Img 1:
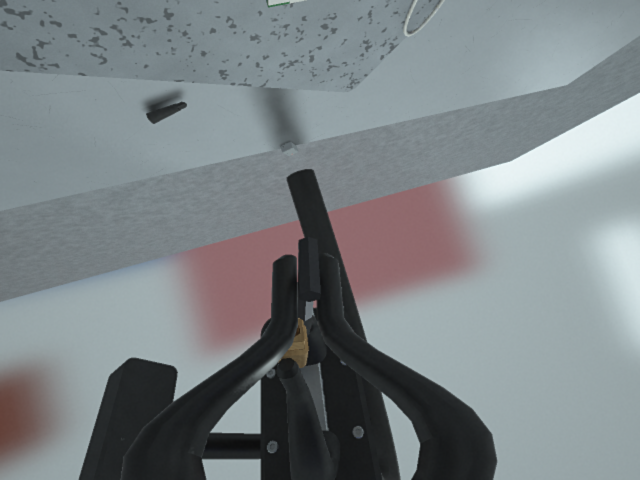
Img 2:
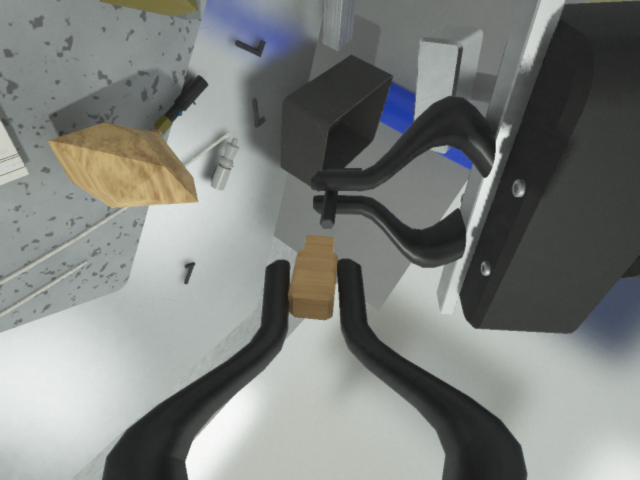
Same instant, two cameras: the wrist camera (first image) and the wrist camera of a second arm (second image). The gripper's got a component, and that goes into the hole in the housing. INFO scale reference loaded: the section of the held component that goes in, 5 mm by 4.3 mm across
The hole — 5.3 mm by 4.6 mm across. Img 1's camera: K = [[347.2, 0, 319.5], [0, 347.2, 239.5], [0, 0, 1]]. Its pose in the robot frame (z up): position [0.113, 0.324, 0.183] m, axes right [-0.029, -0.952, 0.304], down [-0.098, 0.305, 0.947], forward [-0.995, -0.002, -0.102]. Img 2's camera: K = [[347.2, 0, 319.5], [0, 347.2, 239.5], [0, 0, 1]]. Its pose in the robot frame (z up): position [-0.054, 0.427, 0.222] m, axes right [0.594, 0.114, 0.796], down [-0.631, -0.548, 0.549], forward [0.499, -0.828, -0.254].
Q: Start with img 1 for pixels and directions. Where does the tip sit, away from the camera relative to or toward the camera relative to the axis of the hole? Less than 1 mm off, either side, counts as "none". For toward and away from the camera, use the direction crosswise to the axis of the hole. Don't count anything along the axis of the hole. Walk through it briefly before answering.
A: Img 1: tip at [304, 313], hole at [292, 330]
Img 2: tip at [326, 224], hole at [320, 244]
Let g be the gap along the axis, d the offset away from img 1's camera, and s the offset to the right in img 1
s ≈ 3.2 mm
In img 1 it looks 4.9 mm out along the axis: 0.39 g + 0.92 d - 0.03 s = 4.9
In img 2 it looks 6.9 mm out along the axis: 0.66 g - 0.19 d - 0.72 s = 6.9
Solving: g = 13.8 mm, d = -0.4 mm
Final answer: none
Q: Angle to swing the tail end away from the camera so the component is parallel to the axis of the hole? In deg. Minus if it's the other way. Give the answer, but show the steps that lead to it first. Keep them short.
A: Tip at [304, 313]
30 mm back along its center line: [307, 257]
If it were straight, that would be at [310, 256]
The difference has a component of 0.7 px toward the camera
At about 3.58 px/mm, that's 0.7 / 3.58 = 0.2 mm
Its tail end leans asin(0.2 / 30) = 0° that way
Final answer: 0
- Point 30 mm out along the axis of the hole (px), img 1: [295, 284]
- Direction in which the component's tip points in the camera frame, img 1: [-0.06, 0.60, 0.80]
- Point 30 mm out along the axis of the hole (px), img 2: [328, 190]
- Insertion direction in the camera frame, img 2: [-0.10, 0.65, -0.76]
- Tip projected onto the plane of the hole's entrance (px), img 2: [323, 252]
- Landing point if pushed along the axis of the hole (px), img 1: [302, 332]
